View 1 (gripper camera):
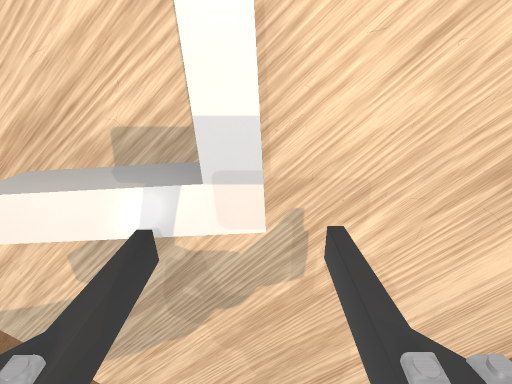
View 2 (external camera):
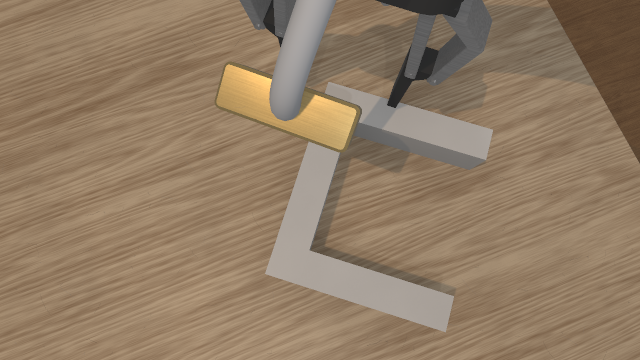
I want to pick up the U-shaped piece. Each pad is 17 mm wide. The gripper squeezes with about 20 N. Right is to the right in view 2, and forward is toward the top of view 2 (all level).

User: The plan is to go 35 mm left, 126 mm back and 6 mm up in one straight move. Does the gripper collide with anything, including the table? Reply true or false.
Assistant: false
